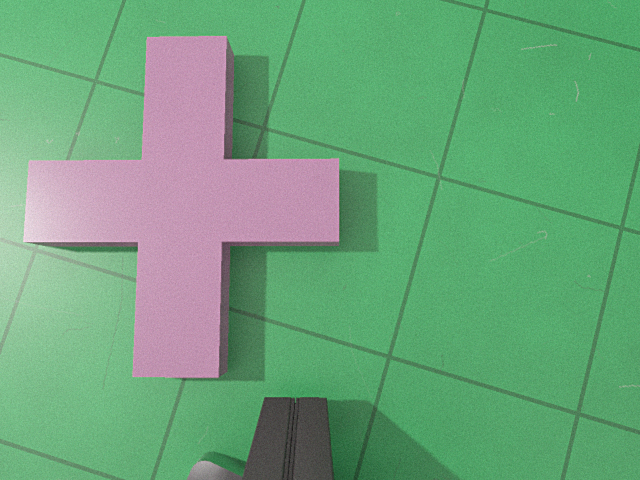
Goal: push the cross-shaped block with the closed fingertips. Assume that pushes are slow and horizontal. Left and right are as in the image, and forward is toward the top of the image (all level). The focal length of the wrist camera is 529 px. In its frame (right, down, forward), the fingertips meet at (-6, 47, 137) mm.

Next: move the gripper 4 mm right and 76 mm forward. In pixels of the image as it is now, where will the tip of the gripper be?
(311, 135)

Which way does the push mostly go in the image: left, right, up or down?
up

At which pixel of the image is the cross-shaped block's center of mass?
(187, 204)

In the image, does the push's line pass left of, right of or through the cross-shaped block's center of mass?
Right of it

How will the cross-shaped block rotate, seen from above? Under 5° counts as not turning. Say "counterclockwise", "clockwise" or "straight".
counterclockwise

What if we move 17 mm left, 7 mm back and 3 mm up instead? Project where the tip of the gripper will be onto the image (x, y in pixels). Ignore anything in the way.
(228, 453)

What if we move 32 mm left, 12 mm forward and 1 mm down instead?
(175, 373)

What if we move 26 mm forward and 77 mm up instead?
(250, 341)

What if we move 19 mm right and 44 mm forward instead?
(367, 252)
